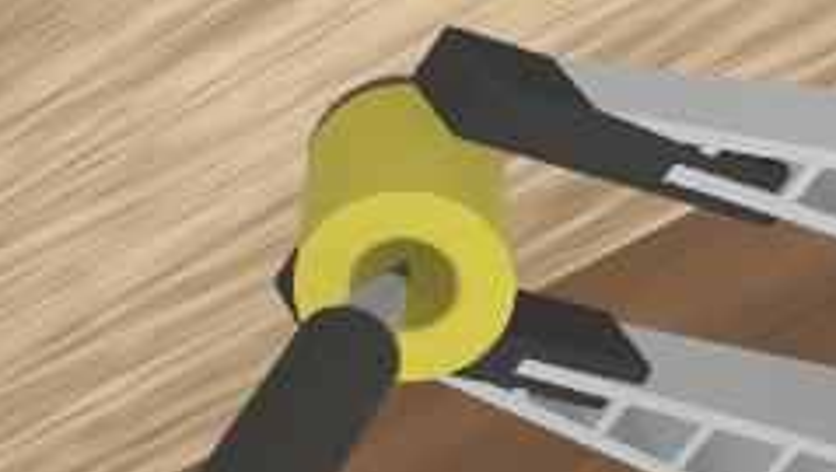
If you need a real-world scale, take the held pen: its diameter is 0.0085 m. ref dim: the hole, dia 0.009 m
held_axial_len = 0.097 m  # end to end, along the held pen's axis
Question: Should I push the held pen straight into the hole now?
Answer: Not yet. Tilt the held pen's tail end 15 degrees right, pivoting on its leading end. Move the held pen 2.4 mm to the far side. Then push it straight in.

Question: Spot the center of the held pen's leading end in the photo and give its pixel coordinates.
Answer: (405, 265)

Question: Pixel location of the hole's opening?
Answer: (403, 288)

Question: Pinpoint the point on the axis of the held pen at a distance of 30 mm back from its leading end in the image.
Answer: (296, 432)

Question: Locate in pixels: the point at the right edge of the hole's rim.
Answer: (457, 289)

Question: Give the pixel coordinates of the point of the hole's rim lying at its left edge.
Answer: (349, 287)

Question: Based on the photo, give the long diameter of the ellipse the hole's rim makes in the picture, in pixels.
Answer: 107 px

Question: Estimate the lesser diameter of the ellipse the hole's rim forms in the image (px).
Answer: 91 px

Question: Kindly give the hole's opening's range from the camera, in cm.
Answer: 19.4 cm

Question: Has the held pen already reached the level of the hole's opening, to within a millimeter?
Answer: Yes

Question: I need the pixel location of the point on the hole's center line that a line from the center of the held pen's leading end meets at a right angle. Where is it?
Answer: (403, 289)
